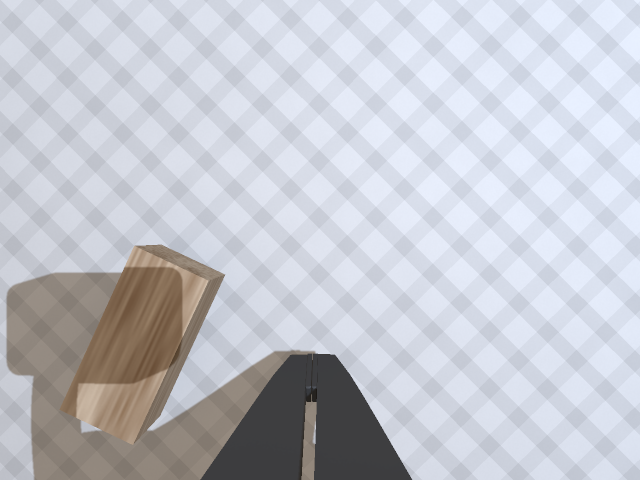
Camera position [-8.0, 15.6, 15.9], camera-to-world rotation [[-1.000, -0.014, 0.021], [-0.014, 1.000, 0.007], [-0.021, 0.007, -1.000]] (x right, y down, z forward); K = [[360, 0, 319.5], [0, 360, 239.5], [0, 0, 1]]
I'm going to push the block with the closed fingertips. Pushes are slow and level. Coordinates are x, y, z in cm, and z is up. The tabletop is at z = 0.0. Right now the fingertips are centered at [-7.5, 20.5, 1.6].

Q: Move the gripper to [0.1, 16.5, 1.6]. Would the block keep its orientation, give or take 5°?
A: No

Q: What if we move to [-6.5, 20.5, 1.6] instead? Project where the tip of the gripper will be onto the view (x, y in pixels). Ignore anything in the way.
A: [288, 359]
